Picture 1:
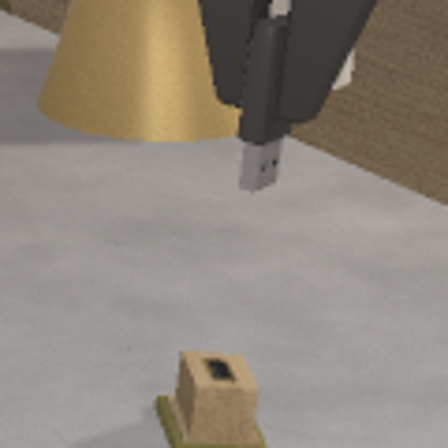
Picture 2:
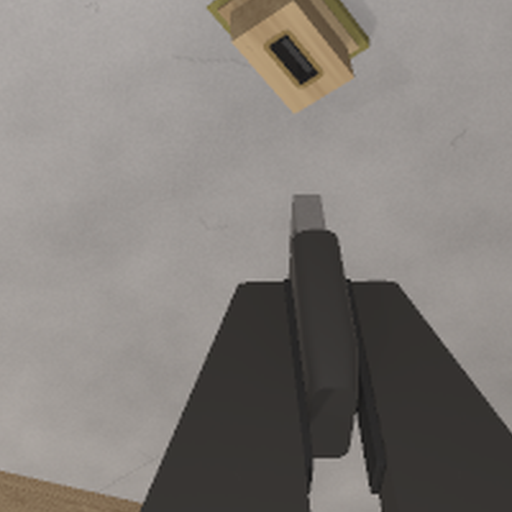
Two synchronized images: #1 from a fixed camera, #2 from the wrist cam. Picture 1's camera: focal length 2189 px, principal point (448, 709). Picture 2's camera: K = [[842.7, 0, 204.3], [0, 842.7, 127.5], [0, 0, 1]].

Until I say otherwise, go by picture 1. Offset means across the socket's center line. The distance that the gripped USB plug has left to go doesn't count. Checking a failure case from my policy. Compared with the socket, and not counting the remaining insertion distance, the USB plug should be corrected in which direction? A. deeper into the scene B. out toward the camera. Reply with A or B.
B
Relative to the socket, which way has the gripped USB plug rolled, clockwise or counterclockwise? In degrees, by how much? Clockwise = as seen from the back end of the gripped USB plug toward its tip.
38 degrees clockwise
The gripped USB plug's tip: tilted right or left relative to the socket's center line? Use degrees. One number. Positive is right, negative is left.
0
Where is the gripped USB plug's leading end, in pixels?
(257, 185)
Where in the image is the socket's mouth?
(219, 370)
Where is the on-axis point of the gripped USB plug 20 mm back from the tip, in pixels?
(269, 103)
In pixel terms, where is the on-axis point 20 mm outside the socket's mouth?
(230, 294)
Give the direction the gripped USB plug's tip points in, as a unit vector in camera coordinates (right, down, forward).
[-0.18, 0.86, 0.48]
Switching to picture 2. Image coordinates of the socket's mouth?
(293, 60)
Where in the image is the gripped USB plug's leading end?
(304, 220)
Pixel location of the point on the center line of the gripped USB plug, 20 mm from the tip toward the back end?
(316, 311)
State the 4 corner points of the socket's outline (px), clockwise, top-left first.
(267, 46), (286, 33), (319, 73), (301, 85)
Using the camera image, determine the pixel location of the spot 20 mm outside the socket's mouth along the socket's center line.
(302, 113)
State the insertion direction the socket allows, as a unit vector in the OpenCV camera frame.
[0.01, -0.58, 0.81]
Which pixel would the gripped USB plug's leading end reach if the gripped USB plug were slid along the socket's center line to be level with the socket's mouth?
(284, 71)
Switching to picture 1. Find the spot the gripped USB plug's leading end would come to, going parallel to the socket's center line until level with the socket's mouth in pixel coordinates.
(231, 369)
